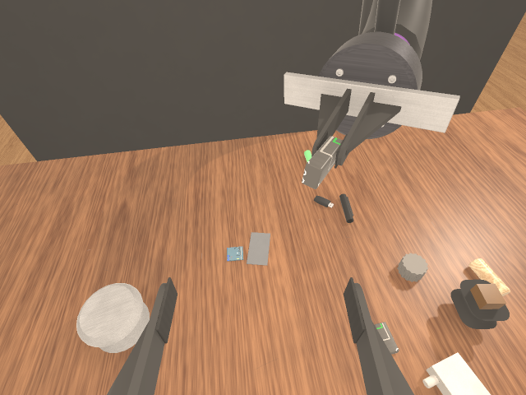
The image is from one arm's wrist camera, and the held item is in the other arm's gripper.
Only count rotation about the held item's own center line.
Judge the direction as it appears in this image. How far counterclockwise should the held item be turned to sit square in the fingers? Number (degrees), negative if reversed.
8
